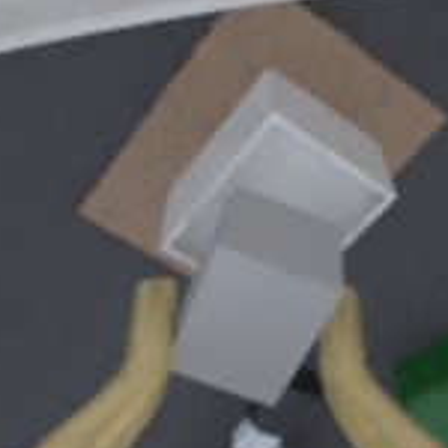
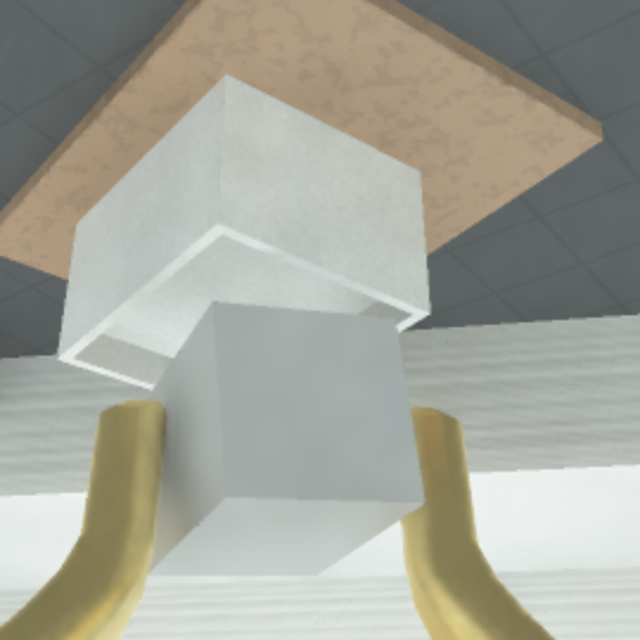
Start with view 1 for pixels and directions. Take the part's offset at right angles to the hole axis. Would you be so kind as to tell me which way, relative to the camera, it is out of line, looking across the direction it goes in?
Away from the camera

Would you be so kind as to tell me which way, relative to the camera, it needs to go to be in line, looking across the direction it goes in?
Toward the camera

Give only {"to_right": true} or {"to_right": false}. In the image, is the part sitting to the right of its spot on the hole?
{"to_right": false}

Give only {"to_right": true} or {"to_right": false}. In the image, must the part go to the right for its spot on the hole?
{"to_right": true}

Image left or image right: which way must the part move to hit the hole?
Image right

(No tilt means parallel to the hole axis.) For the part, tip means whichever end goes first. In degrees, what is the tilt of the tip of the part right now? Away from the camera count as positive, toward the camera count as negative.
+5°

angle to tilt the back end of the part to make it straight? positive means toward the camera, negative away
-5°

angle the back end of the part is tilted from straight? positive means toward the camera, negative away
+5°

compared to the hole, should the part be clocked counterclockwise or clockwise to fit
clockwise

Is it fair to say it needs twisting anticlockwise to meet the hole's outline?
No

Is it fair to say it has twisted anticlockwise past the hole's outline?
Yes

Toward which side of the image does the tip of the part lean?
Right

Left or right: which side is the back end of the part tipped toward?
Left

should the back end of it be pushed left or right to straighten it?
right

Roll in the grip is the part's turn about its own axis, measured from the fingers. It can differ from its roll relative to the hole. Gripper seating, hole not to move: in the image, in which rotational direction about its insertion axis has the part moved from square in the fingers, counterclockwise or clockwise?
Clockwise
